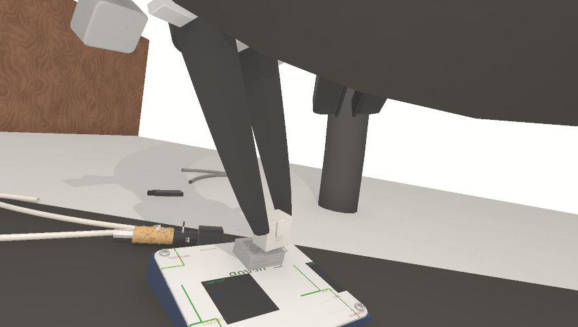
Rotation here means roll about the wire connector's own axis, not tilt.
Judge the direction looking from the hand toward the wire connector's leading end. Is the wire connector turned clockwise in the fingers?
yes

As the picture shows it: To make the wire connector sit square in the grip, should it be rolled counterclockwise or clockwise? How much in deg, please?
counterclockwise, 23°

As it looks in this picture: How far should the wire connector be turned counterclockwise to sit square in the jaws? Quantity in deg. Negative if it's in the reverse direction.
23
